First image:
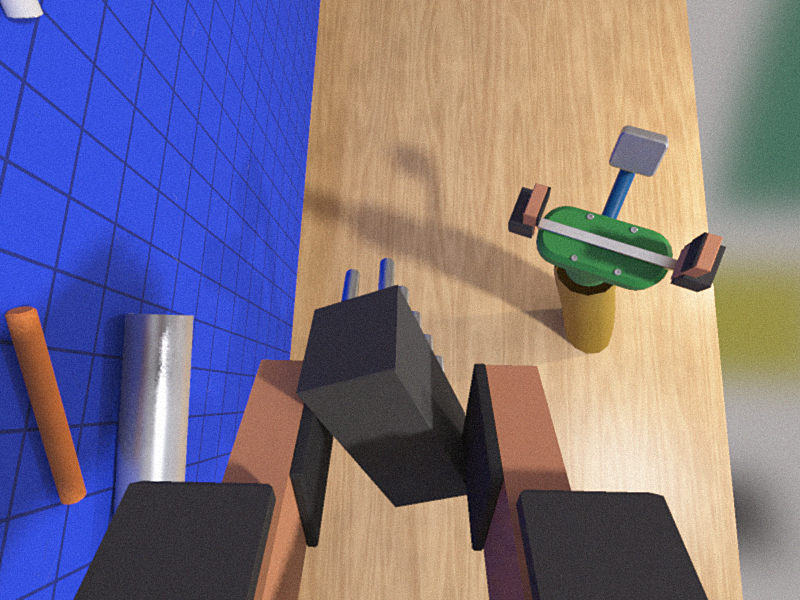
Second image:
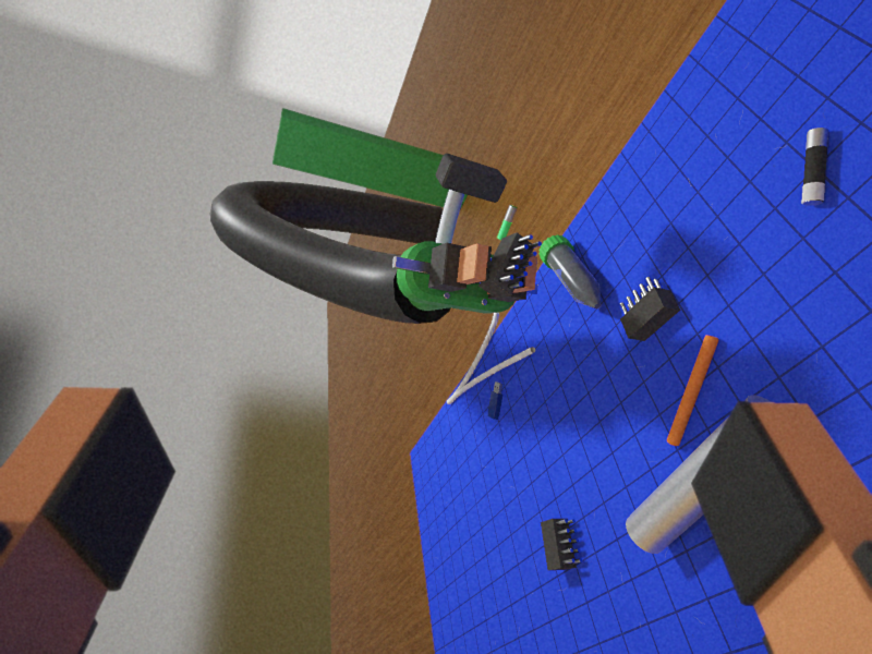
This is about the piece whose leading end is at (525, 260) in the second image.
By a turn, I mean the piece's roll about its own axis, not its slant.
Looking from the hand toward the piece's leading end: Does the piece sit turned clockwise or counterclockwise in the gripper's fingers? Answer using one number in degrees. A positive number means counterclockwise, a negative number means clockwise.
+22.9
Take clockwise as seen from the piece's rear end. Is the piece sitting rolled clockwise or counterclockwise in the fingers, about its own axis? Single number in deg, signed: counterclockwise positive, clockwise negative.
+22.9
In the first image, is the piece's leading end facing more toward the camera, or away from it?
away
